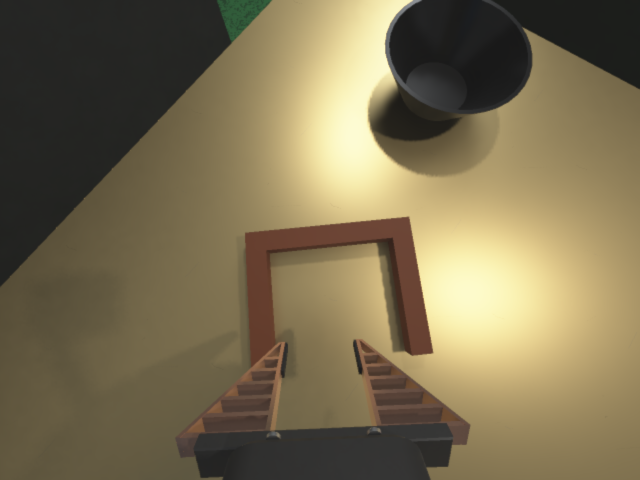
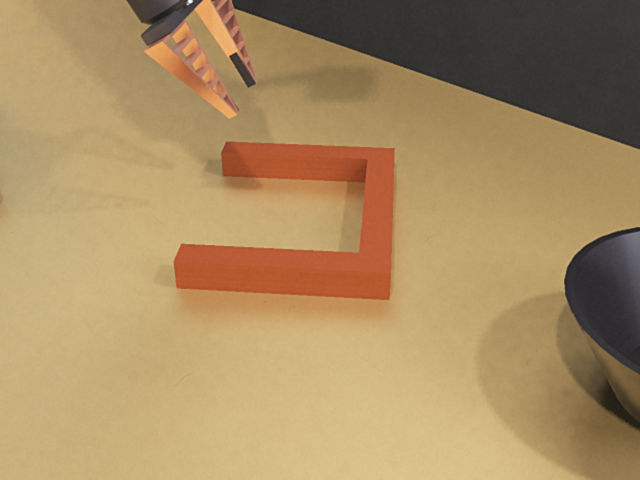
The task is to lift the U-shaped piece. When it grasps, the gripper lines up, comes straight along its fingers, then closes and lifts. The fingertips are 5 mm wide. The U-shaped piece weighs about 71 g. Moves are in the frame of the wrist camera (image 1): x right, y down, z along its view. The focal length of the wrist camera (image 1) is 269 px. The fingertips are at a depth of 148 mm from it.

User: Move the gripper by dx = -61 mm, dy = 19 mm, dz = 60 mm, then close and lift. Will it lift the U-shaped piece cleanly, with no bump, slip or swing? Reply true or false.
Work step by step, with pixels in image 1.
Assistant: Open fingertips: [218, 340] and [265, 338]
Their height above the table: 4 mm
Way in: a finger hits the U-shaped piece at [266, 354].
Answer: false
